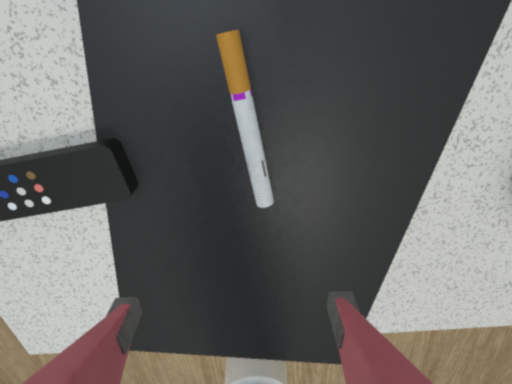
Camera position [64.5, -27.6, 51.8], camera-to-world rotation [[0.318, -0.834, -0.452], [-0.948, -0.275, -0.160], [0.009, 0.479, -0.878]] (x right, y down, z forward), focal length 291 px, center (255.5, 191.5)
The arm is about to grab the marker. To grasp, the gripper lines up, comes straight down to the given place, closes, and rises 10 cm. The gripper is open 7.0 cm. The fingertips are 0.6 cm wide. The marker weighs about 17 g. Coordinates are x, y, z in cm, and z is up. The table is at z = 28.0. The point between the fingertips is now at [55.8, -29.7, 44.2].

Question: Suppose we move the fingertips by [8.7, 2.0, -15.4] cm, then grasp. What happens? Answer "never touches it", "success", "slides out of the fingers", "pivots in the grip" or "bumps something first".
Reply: success

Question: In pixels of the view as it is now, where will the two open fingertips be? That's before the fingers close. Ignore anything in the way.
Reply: [204, 34] and [305, 31]
